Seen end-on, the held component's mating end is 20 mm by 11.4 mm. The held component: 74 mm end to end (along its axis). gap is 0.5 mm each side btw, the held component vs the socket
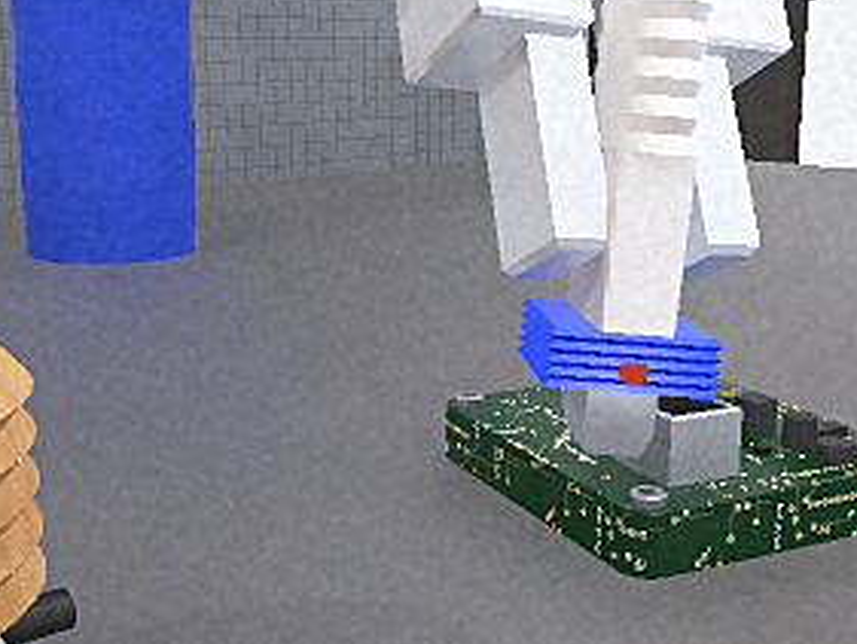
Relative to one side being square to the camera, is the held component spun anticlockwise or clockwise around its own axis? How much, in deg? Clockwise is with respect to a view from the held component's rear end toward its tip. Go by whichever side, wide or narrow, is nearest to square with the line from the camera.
14° anticlockwise

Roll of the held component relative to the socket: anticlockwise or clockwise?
Clockwise

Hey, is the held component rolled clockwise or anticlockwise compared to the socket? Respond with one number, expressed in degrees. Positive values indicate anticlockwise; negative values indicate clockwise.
-22

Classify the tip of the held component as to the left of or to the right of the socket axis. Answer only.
Left

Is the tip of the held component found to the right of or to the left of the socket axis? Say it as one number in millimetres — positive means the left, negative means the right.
11.2

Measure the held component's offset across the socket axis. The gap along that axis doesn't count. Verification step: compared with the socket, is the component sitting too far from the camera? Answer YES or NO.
NO

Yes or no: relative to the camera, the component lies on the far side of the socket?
No

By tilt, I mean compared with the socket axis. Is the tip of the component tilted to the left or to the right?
The tip is tilted to the left.

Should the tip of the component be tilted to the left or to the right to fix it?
The tip should be tilted to the right.

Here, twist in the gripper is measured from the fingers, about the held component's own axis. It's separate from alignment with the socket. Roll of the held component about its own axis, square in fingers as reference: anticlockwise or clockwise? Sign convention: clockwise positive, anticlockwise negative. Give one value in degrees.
22
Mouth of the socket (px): (667, 396)
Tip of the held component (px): (602, 442)
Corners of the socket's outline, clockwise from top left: (609, 387), (661, 380), (727, 406), (673, 415)
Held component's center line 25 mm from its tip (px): (619, 297)
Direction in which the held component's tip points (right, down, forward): [-0.09, 0.98, 0.17]
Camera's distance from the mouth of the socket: 24.5 cm
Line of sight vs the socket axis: 74°

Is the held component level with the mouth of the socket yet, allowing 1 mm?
Yes
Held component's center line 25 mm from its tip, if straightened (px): (607, 297)
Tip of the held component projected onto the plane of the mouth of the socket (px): (602, 447)
